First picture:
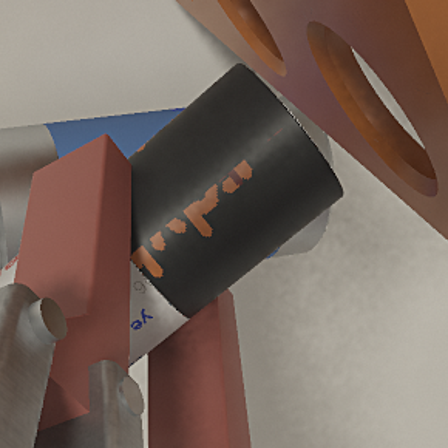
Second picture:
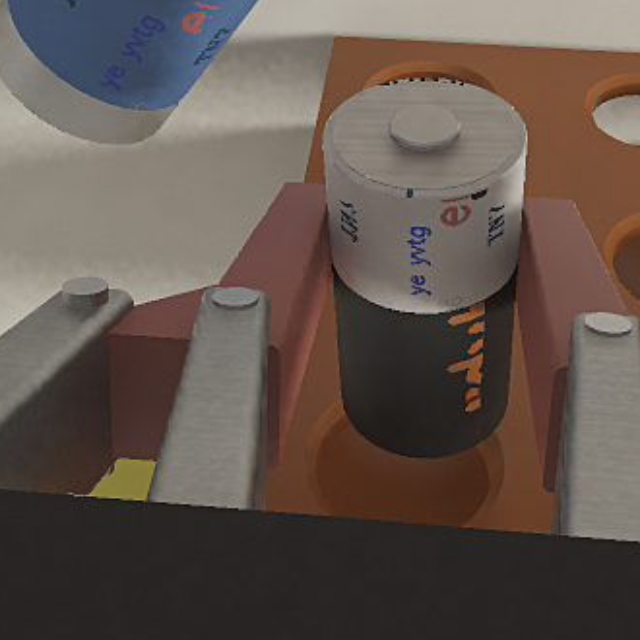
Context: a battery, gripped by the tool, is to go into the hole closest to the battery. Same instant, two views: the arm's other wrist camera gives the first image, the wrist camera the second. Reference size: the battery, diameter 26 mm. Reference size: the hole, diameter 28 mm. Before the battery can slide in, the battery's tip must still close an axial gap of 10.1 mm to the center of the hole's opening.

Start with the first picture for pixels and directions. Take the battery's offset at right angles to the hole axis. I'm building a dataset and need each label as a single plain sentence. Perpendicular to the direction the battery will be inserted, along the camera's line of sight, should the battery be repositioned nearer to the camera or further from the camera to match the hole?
It should be repositioned nearer to the camera.
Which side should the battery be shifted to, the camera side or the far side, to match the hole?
The camera side, 2.6 mm.
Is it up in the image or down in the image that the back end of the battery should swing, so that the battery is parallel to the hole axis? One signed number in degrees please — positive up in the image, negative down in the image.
2
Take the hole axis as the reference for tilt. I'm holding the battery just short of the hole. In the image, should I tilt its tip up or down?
Down
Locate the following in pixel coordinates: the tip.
(291, 129)
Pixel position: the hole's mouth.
(370, 111)
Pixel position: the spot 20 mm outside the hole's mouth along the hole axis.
(259, 195)
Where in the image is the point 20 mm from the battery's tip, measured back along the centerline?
(189, 214)
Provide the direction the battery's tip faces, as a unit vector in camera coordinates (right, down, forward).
[0.76, -0.61, -0.23]
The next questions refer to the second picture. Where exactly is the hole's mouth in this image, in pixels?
(404, 458)
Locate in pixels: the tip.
(424, 391)
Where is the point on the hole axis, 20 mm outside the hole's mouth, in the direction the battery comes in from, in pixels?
(408, 372)
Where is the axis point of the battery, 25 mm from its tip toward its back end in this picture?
(424, 274)
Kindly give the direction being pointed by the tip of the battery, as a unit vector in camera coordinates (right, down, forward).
[0.03, 0.78, 0.62]
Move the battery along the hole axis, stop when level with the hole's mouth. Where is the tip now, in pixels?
(421, 433)
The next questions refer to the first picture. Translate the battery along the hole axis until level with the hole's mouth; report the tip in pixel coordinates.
(347, 86)
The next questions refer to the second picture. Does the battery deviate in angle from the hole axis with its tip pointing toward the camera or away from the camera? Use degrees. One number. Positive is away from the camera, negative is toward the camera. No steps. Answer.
0
